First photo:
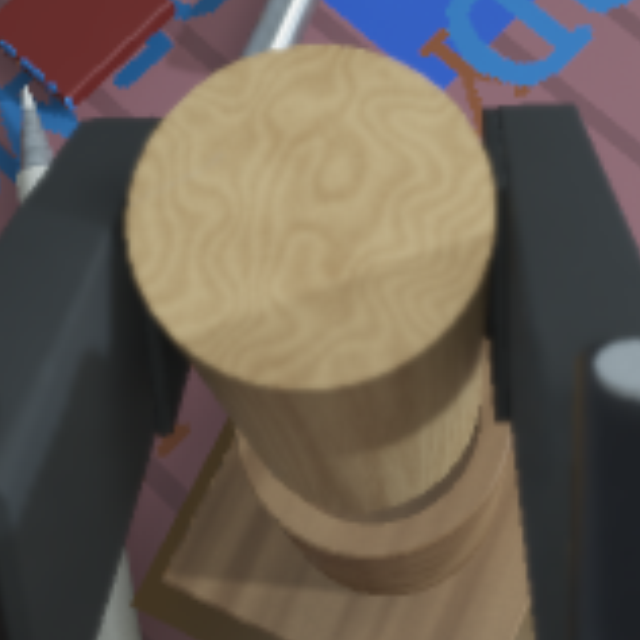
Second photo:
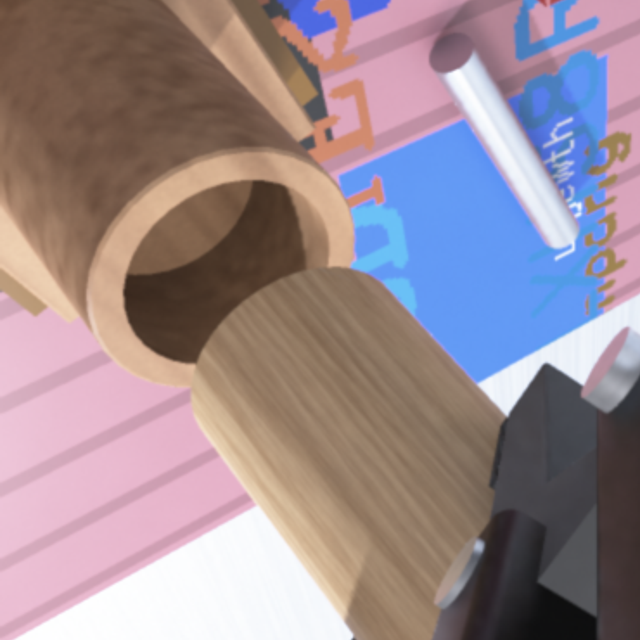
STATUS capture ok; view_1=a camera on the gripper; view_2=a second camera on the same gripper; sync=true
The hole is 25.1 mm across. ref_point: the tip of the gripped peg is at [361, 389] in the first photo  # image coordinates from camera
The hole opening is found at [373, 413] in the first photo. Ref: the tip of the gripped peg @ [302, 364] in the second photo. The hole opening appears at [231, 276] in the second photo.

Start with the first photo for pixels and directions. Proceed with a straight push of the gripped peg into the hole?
No. Move the gripped peg 1 mm toward the top of the picture. Then slide it straight in.
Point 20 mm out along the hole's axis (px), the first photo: [363, 373]
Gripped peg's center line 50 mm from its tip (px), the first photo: [318, 231]
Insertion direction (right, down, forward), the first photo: [0.00, 0.40, 0.92]
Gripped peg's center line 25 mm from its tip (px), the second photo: [429, 517]
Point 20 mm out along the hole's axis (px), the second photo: [319, 382]
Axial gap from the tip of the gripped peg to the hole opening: 18 mm
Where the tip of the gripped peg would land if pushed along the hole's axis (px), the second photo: [224, 271]
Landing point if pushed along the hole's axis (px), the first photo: [370, 423]
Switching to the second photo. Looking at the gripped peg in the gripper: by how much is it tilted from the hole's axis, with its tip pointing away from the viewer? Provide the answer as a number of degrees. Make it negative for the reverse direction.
0
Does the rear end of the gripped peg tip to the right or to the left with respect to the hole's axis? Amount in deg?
0°
